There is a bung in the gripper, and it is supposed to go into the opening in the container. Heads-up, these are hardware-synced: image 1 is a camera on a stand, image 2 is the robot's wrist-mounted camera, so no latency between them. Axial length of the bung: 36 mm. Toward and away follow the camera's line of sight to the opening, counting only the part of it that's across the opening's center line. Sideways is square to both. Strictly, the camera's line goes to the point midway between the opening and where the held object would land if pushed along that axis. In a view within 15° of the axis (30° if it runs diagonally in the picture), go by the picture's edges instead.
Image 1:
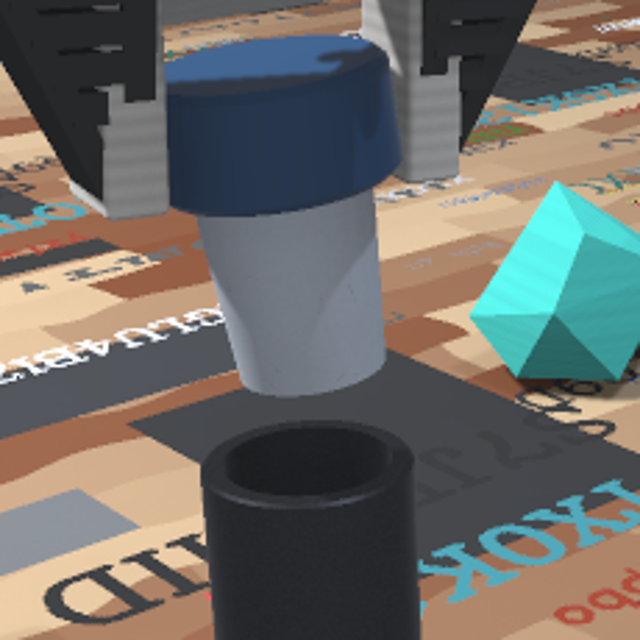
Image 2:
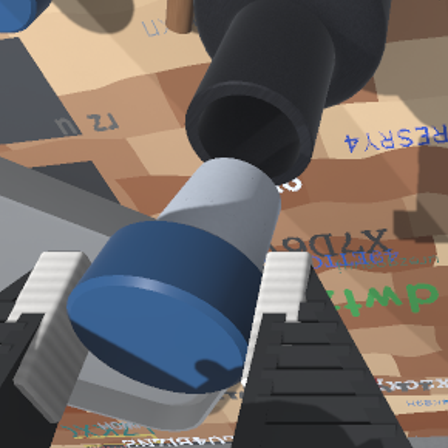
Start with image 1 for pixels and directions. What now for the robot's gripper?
Tilt the bung's tail end 6° right, pivoting on its tip. Move the bung 1 mm left and 3 mm away from the camera. Then guide it straight in.
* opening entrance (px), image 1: (307, 460)
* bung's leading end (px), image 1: (313, 366)
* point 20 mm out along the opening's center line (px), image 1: (297, 303)
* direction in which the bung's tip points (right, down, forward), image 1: [0.10, 0.91, 0.41]
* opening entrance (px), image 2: (249, 139)
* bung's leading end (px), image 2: (237, 195)
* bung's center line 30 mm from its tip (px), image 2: (173, 315)
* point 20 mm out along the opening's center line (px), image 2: (225, 206)
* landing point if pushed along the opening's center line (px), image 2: (252, 152)
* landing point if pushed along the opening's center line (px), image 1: (319, 469)
